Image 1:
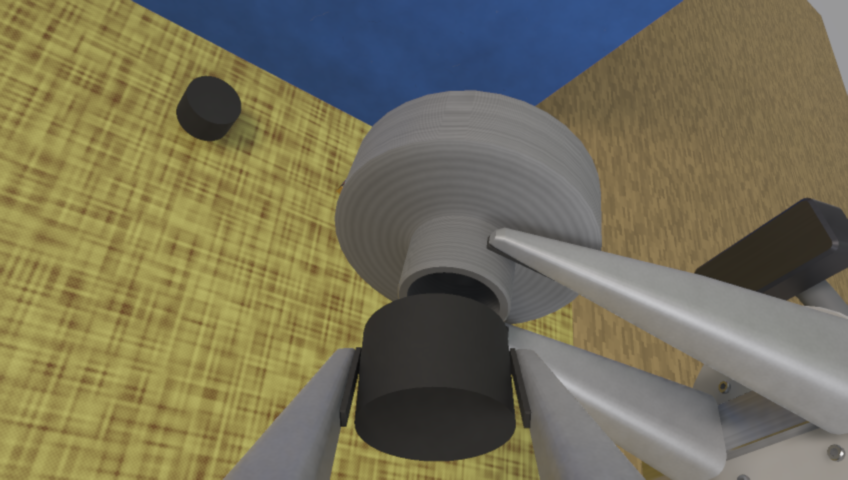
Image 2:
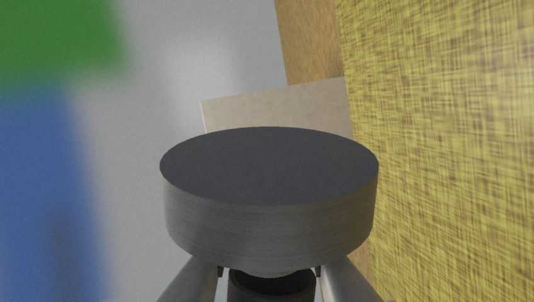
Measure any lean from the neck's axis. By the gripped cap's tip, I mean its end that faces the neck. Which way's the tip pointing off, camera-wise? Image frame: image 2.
Away from the camera.
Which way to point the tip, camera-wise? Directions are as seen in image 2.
Toward the camera.
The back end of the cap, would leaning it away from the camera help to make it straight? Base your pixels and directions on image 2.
Yes
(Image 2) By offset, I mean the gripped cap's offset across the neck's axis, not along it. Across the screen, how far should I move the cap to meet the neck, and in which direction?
1.4 mm to the left
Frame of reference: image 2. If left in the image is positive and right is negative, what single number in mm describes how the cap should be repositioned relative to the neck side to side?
+1.4 mm
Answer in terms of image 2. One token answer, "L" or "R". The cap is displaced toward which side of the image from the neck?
R
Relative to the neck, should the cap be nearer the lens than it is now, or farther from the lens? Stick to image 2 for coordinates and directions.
Nearer
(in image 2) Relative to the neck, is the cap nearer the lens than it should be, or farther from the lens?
Farther
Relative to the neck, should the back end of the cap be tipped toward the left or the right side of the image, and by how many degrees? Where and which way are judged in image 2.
Toward the right side, 5 degrees
